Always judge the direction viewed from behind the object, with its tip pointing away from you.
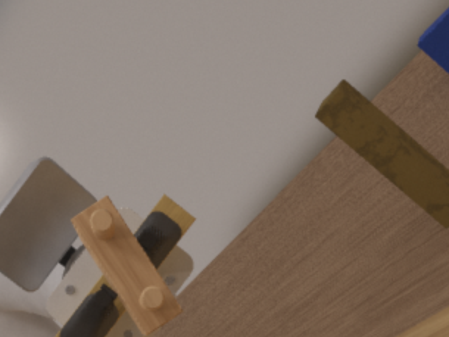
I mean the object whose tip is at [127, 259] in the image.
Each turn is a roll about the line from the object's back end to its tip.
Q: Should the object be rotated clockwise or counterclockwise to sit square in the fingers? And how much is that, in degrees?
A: clockwise, 19°
